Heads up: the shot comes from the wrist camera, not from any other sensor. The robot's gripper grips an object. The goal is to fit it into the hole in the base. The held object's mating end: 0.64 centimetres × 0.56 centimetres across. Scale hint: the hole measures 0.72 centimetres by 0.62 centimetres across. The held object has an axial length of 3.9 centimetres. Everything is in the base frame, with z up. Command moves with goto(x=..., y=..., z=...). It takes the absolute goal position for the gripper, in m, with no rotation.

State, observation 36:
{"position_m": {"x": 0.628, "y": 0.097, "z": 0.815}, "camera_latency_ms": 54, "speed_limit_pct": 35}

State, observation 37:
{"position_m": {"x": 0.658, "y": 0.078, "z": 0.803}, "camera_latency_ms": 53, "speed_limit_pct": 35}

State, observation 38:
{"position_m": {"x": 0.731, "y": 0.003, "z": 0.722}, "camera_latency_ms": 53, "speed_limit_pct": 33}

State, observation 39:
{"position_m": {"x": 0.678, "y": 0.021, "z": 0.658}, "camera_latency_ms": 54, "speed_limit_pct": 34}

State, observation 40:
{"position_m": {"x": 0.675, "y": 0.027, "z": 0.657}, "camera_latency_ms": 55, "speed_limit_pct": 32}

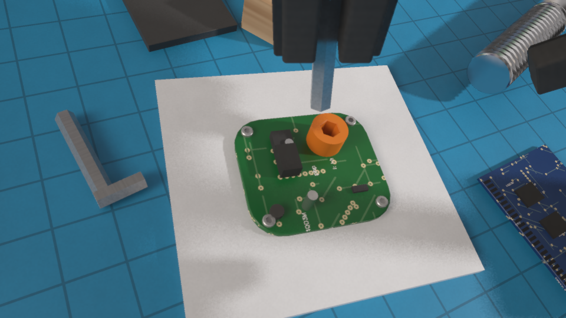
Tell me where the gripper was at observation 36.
{"x": 0.628, "y": 0.097, "z": 0.815}
